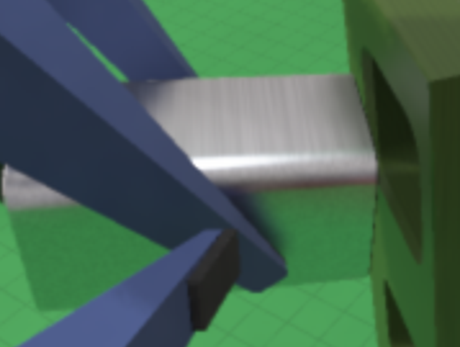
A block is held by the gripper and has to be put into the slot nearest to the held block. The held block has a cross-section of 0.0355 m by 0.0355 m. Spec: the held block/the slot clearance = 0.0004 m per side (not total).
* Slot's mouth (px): (391, 154)
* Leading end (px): (360, 174)
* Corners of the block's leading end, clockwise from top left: (351, 65), (380, 163), (369, 285), (345, 182)
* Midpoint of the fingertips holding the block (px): (250, 210)
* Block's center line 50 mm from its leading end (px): (117, 191)
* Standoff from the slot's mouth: 7.2 mm
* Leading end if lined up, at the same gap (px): (359, 162)
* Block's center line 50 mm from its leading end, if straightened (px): (123, 233)
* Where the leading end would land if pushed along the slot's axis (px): (391, 166)
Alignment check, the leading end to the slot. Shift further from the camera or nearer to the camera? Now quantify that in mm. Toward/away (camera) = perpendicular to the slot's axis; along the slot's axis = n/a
Hard to tell from this view: probably between 6.0 mm nearer and 6.0 mm further. I'd look again from closer, or from another side.
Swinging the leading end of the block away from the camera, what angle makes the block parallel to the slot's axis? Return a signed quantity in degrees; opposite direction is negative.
0.3
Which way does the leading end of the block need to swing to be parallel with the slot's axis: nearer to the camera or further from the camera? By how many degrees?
Further, 0.3 degrees
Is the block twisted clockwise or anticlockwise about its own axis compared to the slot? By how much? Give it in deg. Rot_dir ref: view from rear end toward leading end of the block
Clockwise, 1.5 degrees
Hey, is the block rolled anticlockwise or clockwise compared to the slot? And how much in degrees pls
Clockwise, 1.5 degrees
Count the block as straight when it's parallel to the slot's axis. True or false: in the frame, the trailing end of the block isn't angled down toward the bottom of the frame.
True
